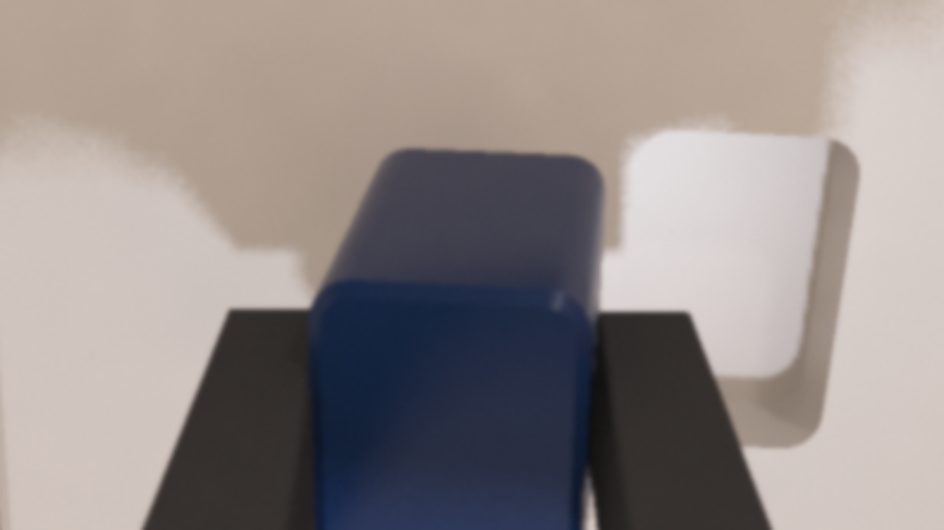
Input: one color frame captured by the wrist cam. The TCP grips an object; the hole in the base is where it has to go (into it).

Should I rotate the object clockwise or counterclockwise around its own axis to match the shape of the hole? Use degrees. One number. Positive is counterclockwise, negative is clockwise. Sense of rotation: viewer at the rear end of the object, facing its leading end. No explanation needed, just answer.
-3
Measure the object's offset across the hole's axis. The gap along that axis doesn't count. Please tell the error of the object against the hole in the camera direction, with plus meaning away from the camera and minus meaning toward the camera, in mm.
-6.3 mm
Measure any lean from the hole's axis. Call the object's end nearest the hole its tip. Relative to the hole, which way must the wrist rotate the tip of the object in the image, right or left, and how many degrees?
Left, 6 degrees
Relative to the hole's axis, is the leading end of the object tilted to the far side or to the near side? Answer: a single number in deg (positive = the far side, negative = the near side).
2
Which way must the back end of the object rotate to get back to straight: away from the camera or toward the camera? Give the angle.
Away from the camera, 2°
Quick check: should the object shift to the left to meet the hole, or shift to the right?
It should shift to the right.
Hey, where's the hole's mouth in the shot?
(731, 296)
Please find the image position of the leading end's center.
(488, 315)
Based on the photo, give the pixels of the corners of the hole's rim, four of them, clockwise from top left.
(637, 128), (866, 139), (817, 450), (606, 441)
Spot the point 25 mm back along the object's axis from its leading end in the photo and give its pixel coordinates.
(448, 480)
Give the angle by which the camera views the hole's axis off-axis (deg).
25 degrees
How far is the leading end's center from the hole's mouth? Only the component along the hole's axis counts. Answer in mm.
8.6 mm
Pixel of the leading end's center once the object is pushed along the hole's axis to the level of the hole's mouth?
(486, 270)
